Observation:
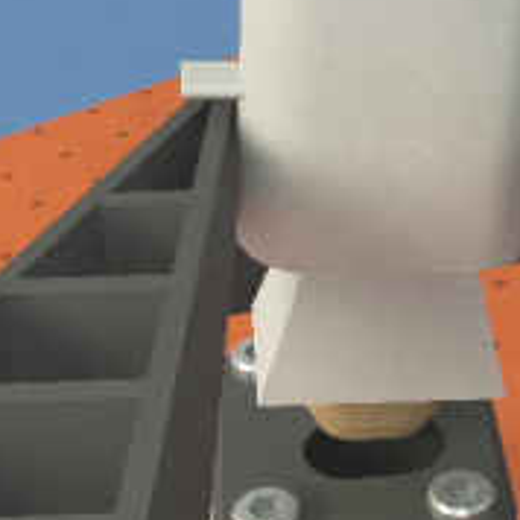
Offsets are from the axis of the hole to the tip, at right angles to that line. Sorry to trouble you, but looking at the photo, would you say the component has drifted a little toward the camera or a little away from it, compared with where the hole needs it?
away

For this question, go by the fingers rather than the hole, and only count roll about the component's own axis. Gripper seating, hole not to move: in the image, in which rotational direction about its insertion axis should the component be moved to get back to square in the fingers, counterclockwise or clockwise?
Clockwise

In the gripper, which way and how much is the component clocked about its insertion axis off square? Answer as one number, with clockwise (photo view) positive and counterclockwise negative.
-5°

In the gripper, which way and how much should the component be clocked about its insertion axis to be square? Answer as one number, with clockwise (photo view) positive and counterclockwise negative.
5°

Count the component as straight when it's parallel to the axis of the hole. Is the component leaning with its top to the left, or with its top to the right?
Top to the right

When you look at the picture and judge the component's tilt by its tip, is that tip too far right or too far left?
The tip is too far left.

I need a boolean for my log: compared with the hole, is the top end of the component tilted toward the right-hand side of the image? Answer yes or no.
yes

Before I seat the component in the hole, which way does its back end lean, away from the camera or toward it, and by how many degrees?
Toward the camera, by 4 degrees.
